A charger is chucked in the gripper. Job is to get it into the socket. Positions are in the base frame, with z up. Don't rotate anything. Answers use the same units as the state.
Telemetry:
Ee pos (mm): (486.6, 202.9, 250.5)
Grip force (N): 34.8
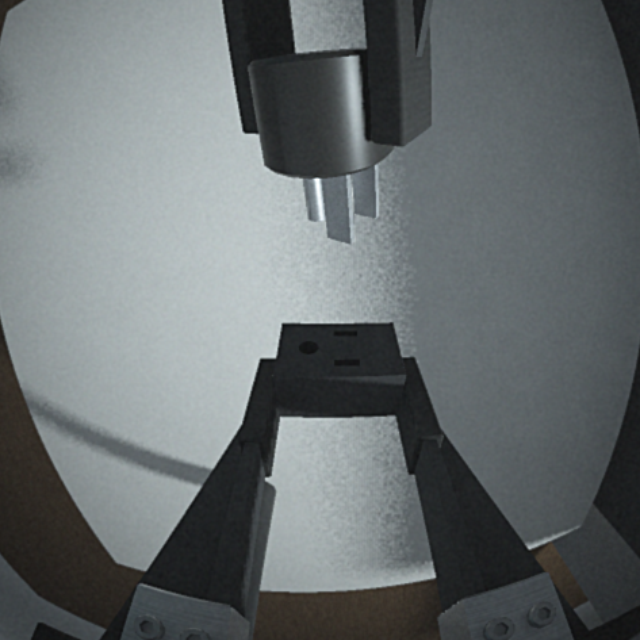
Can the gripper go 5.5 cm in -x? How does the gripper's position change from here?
(-55.0, 0.0, 0.0)
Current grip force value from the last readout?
34.8 N
